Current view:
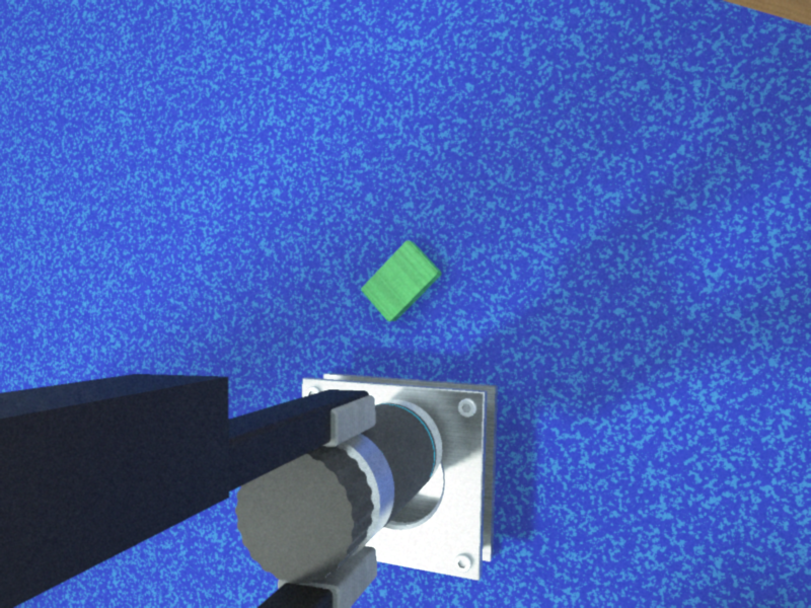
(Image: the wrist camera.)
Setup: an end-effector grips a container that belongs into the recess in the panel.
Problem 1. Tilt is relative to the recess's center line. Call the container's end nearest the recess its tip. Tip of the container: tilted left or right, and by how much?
Left by 2°
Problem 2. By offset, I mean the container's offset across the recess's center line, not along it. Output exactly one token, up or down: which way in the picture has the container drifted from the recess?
up
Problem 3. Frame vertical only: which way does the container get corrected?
Toward the bottom
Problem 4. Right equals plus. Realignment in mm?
-4 mm
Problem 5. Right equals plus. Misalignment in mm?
4 mm
